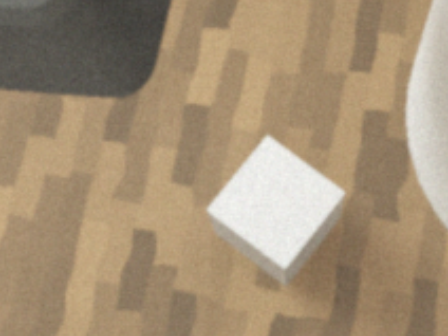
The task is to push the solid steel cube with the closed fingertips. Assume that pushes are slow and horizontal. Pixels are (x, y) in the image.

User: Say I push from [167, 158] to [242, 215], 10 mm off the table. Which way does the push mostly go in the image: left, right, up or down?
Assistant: right

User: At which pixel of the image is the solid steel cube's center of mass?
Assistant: [277, 213]

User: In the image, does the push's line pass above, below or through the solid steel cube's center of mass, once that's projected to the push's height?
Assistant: Below it

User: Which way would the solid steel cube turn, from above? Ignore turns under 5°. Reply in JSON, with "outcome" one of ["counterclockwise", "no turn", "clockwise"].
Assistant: {"outcome": "counterclockwise"}
